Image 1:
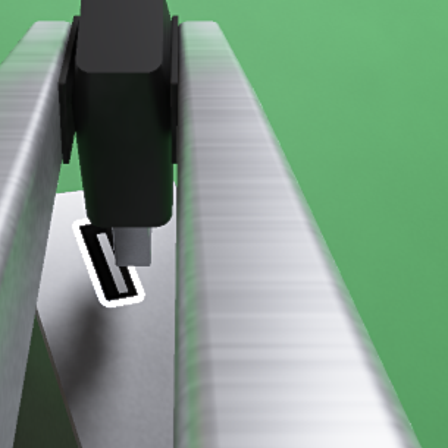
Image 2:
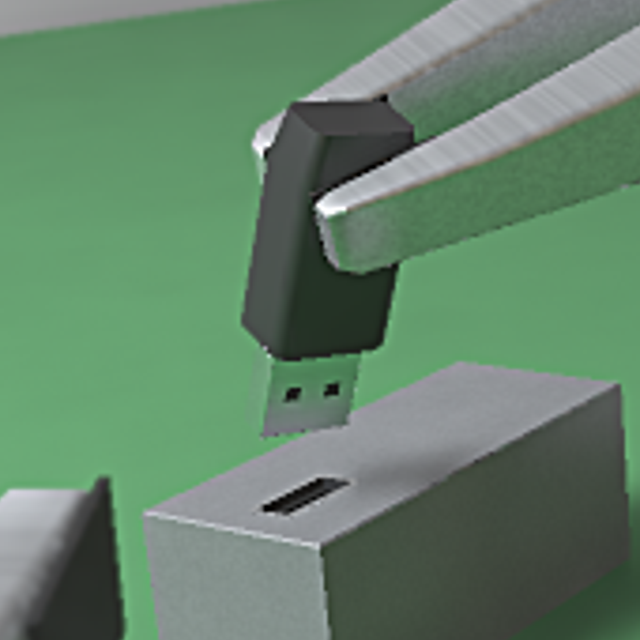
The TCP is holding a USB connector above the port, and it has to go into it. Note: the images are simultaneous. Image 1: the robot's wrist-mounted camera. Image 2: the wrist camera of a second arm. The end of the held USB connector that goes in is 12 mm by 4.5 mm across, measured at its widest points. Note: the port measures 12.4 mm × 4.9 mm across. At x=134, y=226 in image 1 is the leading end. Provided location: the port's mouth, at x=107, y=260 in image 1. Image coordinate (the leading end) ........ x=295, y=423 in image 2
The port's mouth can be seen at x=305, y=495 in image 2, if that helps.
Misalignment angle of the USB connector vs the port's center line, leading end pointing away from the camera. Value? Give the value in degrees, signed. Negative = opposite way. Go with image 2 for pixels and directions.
14
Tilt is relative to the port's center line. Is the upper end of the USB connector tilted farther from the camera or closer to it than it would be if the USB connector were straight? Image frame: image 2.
closer
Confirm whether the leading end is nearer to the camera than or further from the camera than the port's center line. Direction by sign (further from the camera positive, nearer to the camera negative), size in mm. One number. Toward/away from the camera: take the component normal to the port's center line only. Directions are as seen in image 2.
1.3
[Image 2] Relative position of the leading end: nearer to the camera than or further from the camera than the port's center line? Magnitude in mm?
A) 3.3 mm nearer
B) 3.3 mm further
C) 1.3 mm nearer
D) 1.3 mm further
D
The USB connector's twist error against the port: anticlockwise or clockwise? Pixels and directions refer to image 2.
The twist error is clockwise.
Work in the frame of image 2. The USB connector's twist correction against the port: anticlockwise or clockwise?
The twist correction is anticlockwise.
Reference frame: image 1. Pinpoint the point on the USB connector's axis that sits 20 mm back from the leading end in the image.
x=128, y=137
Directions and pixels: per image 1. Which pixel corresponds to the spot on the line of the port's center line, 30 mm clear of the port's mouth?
x=176, y=116
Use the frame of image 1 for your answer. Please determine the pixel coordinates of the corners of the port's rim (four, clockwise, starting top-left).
x=77, y=225, x=109, y=220, x=139, y=296, x=106, y=302
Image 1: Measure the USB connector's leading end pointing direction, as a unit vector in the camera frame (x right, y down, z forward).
[0.00, 0.67, 0.74]
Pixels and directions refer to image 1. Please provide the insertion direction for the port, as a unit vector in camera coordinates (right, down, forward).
[-0.32, 0.72, 0.62]
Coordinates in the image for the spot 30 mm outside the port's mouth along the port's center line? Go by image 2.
x=278, y=253
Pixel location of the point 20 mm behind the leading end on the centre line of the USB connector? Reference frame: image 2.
x=322, y=275
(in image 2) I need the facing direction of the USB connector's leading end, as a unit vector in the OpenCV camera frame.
[-0.23, 0.83, 0.51]
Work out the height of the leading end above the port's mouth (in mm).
8.8
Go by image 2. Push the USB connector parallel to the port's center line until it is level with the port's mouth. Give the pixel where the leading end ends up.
x=303, y=492
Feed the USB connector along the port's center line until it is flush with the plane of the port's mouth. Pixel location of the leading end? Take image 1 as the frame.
x=116, y=264
